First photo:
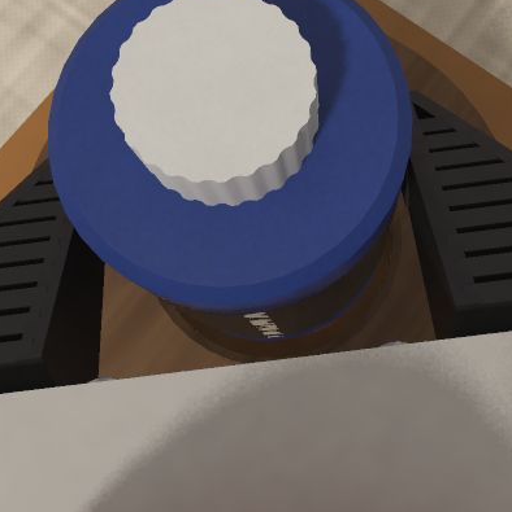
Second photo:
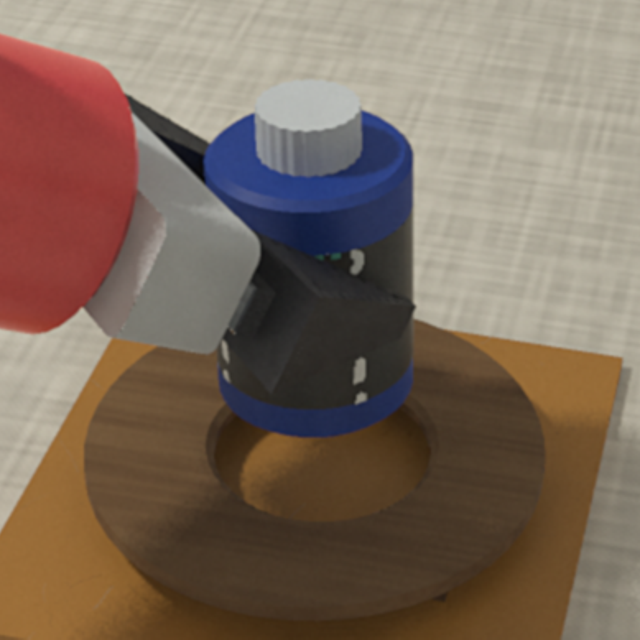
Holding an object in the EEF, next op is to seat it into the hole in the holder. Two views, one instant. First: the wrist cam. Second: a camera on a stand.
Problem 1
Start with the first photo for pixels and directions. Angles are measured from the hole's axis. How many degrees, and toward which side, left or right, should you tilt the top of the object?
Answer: 2 degrees, right
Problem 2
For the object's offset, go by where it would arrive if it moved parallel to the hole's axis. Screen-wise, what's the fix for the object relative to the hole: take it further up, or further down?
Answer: Take it further up on the screen.
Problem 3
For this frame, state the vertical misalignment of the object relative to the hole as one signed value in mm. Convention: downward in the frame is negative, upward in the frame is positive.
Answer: -2 mm
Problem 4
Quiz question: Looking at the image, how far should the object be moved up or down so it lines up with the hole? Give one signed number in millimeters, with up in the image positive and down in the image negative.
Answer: +2 mm
